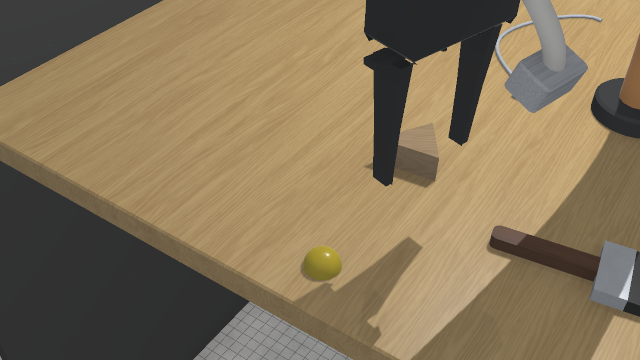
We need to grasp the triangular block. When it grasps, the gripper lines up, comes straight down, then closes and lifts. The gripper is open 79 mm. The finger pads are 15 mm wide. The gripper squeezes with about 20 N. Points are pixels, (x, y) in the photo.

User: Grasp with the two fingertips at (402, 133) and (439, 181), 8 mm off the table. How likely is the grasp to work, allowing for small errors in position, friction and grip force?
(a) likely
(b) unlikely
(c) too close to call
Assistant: a
